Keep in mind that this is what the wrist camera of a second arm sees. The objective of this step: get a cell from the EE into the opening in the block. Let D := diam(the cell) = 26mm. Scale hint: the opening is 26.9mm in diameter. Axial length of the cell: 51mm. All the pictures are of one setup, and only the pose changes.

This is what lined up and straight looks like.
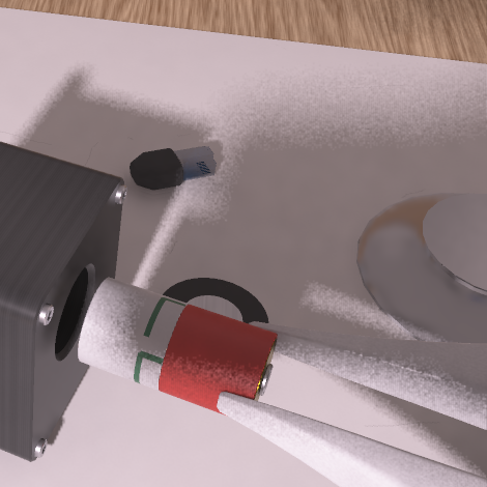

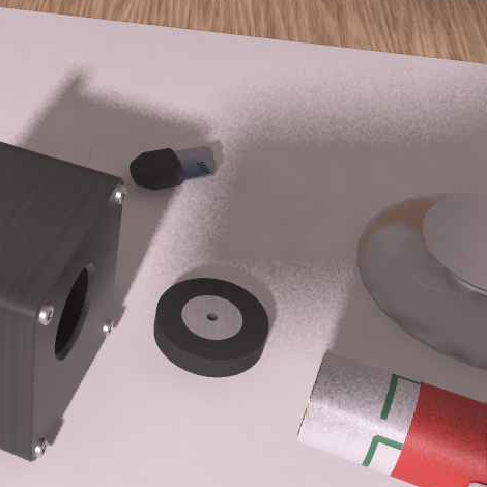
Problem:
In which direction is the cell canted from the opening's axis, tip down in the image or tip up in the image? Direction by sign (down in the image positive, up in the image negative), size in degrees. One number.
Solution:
0
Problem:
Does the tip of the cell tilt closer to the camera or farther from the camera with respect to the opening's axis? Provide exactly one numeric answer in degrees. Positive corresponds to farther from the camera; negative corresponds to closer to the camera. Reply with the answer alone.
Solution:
0
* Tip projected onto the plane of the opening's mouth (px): (75, 311)
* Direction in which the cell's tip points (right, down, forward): [-0.89, -0.30, 0.34]

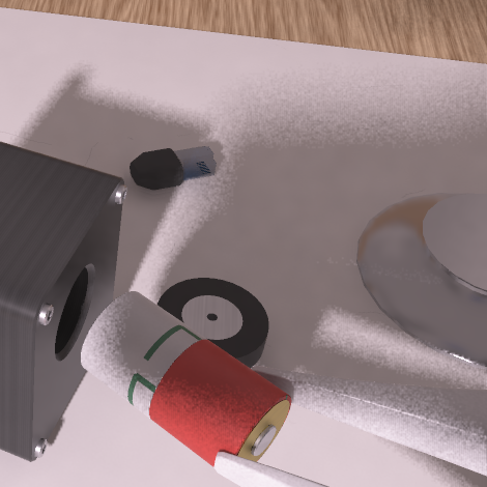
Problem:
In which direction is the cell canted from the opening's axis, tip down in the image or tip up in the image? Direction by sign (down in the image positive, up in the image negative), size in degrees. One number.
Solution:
-15
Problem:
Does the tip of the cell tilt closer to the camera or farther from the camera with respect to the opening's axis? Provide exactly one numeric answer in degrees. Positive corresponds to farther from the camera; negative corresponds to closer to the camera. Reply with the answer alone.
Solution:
+13
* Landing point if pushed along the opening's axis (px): (65, 313)
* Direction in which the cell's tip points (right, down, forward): [-0.69, -0.48, 0.54]

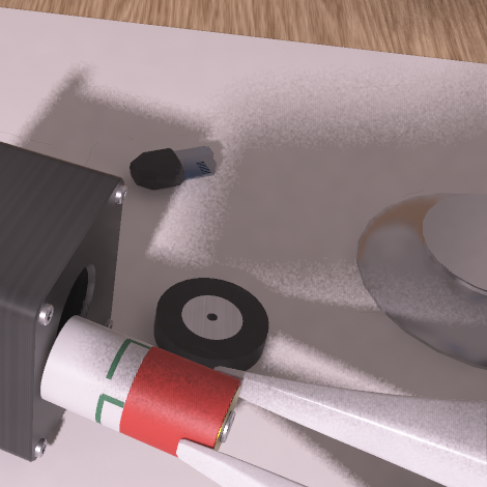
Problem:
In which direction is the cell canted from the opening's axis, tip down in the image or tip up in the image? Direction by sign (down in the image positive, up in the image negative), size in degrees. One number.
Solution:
-2
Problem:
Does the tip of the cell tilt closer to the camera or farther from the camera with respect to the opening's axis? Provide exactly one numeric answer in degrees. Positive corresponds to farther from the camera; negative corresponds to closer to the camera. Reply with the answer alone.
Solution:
0
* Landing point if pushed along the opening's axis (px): (57, 356)
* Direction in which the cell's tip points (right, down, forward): [-0.88, -0.33, 0.35]

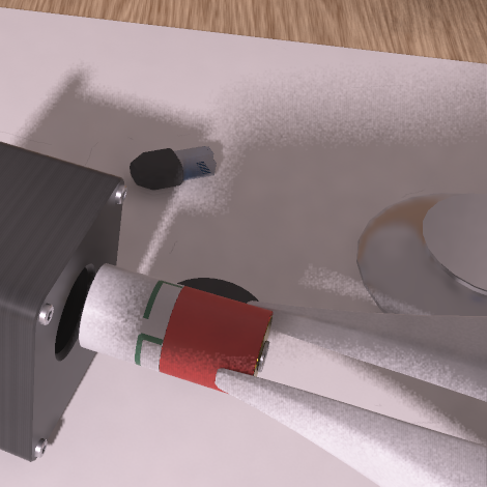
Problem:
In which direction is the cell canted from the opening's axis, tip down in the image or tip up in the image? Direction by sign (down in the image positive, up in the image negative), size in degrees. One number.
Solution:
+2
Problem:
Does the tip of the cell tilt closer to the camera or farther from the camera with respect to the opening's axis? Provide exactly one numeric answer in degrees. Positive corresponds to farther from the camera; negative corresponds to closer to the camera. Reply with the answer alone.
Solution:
-1
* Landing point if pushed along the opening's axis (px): (83, 301)
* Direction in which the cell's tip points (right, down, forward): [-0.91, -0.26, 0.33]

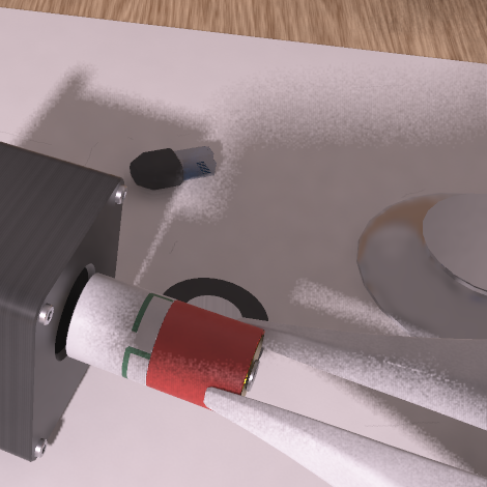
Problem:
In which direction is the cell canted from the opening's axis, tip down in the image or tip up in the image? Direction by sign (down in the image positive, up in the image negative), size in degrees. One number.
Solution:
0
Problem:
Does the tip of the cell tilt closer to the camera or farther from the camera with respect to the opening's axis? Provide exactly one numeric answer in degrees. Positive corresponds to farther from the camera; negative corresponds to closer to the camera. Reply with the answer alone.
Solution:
0
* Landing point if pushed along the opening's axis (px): (75, 311)
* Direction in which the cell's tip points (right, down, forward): [-0.89, -0.30, 0.34]

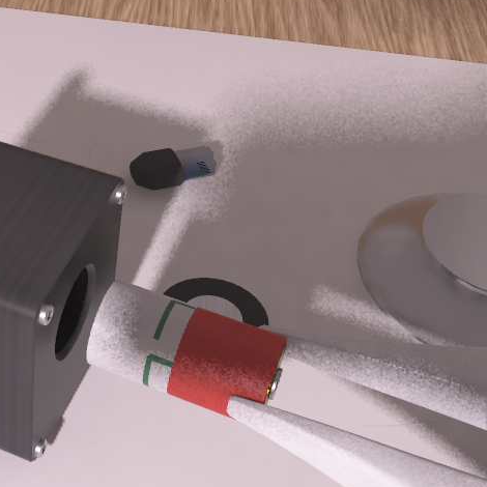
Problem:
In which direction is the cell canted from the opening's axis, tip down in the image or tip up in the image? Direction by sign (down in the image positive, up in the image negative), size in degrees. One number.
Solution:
-1
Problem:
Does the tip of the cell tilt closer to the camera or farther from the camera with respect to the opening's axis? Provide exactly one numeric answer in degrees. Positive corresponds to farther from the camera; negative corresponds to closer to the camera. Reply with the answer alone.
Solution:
0
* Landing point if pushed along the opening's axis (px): (75, 311)
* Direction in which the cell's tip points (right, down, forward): [-0.89, -0.30, 0.34]

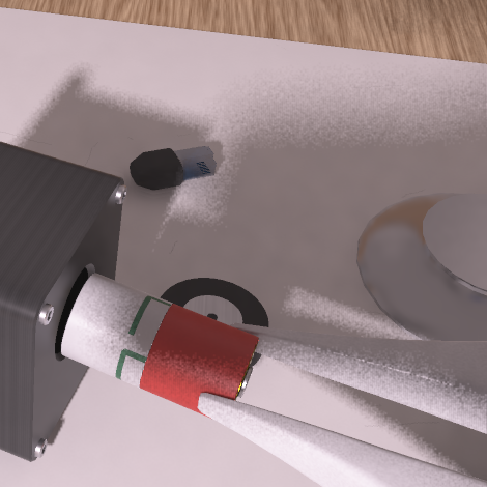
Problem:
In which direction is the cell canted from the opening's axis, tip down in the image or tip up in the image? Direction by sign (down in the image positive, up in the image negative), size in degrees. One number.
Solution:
-3
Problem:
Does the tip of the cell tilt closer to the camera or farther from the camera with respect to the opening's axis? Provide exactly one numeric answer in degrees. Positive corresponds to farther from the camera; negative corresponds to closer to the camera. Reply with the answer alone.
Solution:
-3
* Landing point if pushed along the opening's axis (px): (75, 312)
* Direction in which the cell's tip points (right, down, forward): [-0.89, -0.35, 0.30]
